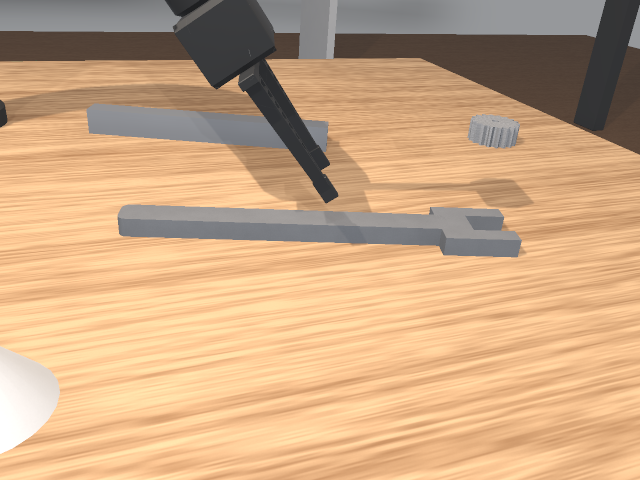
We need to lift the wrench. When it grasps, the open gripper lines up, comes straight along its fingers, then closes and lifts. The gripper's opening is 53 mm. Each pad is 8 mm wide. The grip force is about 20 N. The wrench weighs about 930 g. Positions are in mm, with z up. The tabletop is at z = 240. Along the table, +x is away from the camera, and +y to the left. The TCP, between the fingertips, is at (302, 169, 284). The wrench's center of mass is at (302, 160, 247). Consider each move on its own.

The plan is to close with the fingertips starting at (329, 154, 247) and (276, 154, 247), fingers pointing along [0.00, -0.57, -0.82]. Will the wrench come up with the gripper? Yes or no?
Yes

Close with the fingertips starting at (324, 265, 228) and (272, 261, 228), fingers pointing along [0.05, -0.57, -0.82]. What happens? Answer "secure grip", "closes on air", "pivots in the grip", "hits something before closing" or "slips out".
hits something before closing

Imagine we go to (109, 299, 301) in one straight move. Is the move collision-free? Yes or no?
Yes

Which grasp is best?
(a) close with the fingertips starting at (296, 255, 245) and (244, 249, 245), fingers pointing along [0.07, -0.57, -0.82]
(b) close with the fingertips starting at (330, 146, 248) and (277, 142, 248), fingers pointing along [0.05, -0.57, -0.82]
(b)

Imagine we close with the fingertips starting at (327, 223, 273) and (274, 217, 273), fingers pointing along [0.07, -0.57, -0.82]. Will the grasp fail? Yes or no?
Yes

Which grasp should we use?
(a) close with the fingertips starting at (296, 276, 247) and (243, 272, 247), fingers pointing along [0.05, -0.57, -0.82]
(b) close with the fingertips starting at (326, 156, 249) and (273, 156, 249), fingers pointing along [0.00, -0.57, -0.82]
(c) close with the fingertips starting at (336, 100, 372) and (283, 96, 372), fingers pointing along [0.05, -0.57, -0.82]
(b)

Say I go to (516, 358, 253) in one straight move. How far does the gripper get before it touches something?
About 218 mm
